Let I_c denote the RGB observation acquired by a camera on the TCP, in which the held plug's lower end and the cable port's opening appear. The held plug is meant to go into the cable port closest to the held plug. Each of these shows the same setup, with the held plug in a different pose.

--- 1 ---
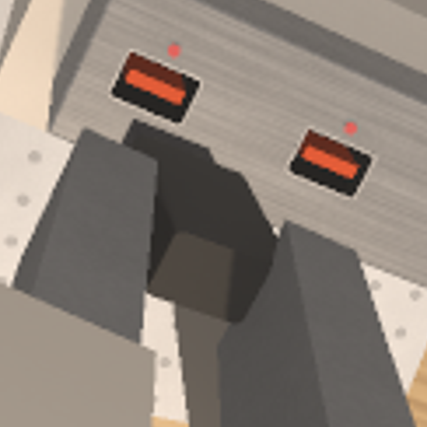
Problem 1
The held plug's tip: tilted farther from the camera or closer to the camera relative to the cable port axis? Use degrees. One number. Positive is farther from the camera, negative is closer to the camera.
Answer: -4
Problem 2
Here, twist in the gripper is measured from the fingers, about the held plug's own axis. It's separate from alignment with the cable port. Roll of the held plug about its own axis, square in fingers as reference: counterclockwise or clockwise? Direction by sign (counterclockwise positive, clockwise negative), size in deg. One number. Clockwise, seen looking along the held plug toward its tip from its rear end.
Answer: 0
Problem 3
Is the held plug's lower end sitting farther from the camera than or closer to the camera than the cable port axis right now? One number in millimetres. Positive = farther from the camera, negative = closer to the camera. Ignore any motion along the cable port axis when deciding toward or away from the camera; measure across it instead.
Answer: +1.3
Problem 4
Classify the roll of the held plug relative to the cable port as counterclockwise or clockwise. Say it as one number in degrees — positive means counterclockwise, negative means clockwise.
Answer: 0
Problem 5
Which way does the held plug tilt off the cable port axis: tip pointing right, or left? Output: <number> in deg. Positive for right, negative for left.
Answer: -5

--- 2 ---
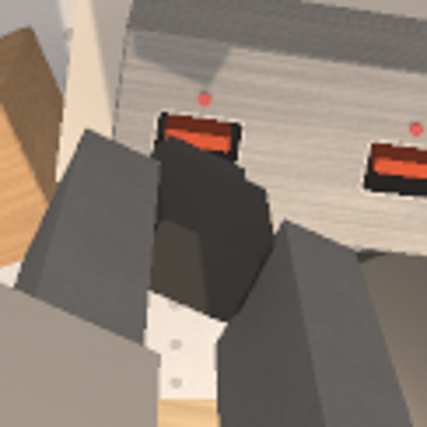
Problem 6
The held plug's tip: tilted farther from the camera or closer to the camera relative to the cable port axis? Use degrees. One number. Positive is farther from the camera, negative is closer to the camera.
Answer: +5
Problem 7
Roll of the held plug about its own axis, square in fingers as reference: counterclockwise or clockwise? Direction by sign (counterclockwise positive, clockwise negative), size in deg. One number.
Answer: 0
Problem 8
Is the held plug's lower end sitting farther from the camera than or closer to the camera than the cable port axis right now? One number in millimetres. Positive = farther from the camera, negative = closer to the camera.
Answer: -0.2
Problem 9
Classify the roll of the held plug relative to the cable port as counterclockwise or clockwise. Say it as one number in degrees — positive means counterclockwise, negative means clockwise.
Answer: -17
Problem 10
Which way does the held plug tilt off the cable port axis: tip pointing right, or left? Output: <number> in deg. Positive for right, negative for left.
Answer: -1
